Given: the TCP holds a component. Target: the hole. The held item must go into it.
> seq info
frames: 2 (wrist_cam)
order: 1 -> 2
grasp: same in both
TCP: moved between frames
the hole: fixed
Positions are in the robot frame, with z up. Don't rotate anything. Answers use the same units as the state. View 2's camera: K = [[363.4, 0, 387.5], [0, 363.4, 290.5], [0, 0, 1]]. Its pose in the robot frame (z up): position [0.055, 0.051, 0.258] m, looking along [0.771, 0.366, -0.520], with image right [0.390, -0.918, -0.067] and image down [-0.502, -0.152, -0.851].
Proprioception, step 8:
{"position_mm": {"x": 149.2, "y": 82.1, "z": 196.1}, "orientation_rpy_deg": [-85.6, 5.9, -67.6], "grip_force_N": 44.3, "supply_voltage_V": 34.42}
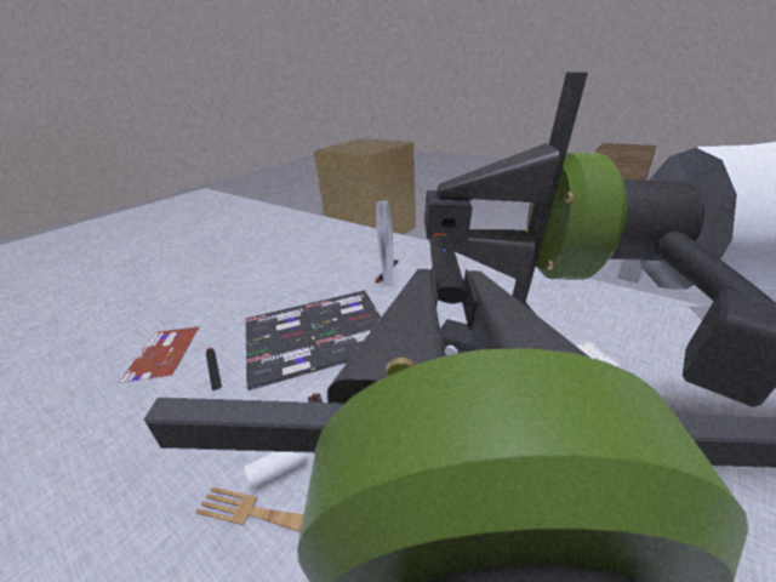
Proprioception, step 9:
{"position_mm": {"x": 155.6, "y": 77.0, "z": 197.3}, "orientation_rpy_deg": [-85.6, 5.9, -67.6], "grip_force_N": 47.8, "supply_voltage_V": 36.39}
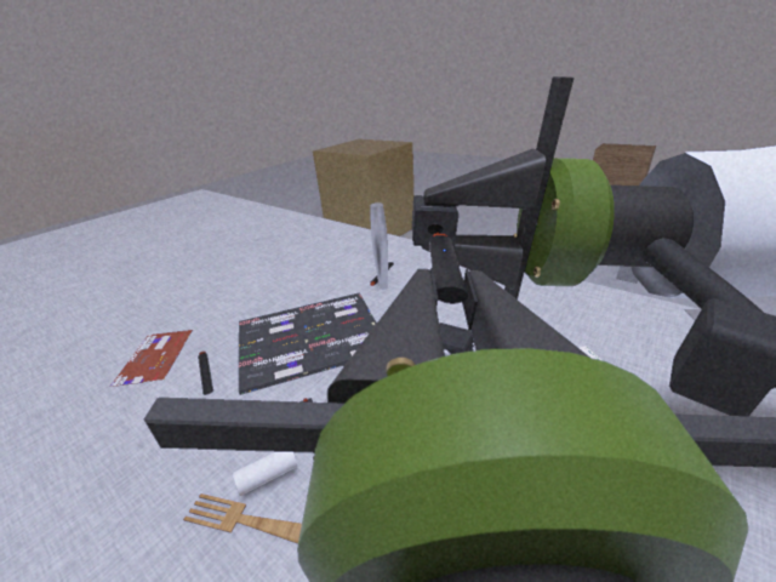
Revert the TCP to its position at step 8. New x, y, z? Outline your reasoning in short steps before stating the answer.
Now at {"x": 155.6, "y": 77.0, "z": 197.3}
Move by {"x": -6.4, "y": 5.1, "z": -1.2}
x: 155.6 - 6.4 = 149.2
y: 77.0 + 5.1 = 82.1
z: 197.3 - 1.2 = 196.1
Answer: {"x": 149.2, "y": 82.1, "z": 196.1}
